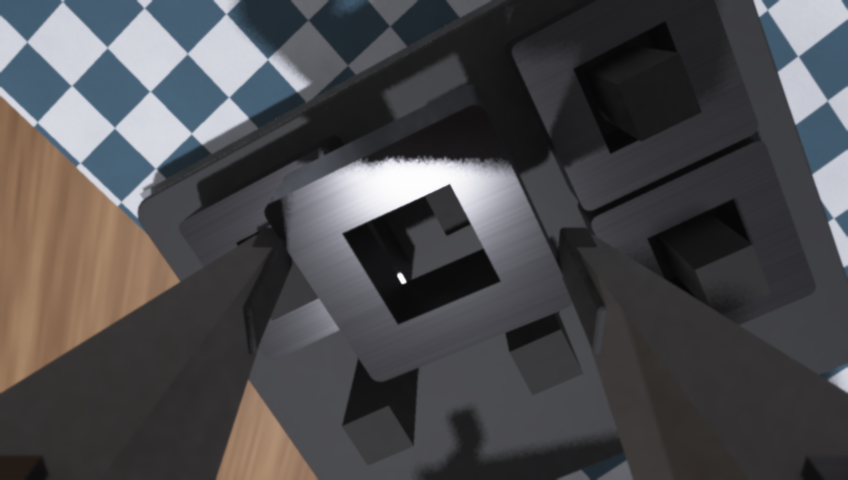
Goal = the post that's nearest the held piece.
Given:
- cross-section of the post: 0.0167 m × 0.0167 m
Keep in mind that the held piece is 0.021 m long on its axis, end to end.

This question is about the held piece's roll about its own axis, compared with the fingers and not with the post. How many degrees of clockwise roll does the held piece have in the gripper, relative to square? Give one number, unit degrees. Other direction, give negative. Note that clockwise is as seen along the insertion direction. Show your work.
Across its leading end, its midline runs from (334, 262) to (521, 178)
Square in the fingers, that would run from (320, 220) to (529, 222)
So it's rolled about 27° anticlockwise
=> -27
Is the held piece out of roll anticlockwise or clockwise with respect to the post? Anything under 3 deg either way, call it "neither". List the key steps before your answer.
Across its leading end, its midline runs from (334, 262) to (521, 178)
Matched to the post, that would run from (335, 264) to (520, 176)
So it's rolled about 1° clockwise
=> neither
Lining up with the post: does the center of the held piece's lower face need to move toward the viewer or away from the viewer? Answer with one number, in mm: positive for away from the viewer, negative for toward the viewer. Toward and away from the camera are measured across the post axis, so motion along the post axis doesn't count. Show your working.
Leading end at (424, 221), post at (459, 197)
Gap along the axis ≈ 7.8 mm
Pushed straight on, it lands at (425, 213)
Its miss has a component of 15.3 px away from the viewer
Scale that way ≈ 3.49 px/mm
Offset = 15.3 / 3.49 = 4.4 mm
=> -4.4
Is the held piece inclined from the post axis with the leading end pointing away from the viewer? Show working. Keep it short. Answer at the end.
Leading end at (424, 221)
20 mm back along its center line: (422, 255)
If it were straight, that would be at (422, 247)
The difference has a component of 8.5 px away from the viewer
At about 3.97 px/mm, that's 8.5 / 3.97 = 2.1 mm
Its rear end leans asin(2.1 / 20) = 6° that way, so its leading end points toward the viewer
=> No
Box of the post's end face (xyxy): [418, 156, 500, 236]
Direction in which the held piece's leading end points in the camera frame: [0.02, -0.43, 0.90]
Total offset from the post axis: 10.6 mm
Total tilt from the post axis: 6 deg
